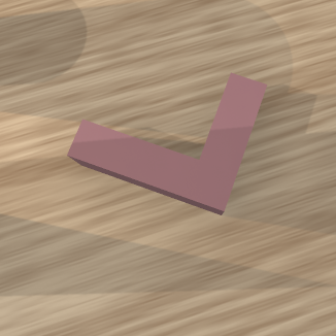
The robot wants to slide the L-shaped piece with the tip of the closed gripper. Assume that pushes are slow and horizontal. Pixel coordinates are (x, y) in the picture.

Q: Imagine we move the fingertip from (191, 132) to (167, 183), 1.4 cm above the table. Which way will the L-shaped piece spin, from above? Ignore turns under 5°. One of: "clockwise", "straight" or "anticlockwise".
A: straight
